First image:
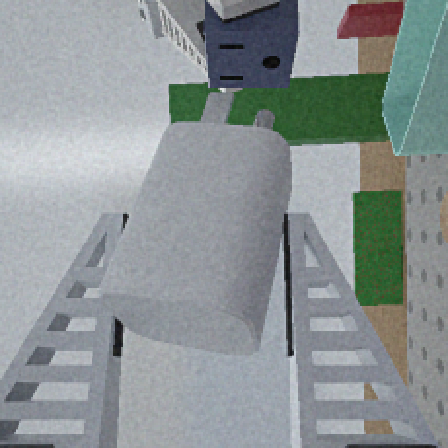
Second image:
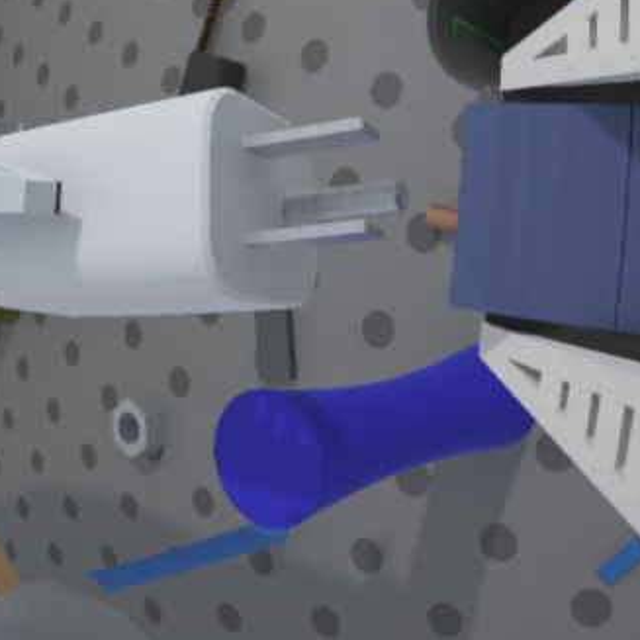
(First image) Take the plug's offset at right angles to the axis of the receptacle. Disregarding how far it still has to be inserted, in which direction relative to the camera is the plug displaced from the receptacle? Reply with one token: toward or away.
away
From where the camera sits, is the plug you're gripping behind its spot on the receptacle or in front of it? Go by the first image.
Behind
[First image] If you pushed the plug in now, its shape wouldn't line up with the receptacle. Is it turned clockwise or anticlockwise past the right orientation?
It's turned anticlockwise past it.
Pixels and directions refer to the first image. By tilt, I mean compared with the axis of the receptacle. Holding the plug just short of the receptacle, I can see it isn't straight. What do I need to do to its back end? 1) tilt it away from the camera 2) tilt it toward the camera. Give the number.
1
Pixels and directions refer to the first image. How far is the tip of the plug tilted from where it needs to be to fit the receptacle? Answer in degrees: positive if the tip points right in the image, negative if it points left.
+12°
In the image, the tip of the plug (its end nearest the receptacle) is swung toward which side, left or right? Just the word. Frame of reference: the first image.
right
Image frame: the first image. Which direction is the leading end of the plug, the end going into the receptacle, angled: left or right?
right
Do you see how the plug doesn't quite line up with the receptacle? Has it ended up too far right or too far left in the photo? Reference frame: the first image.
It's ended up too far left.
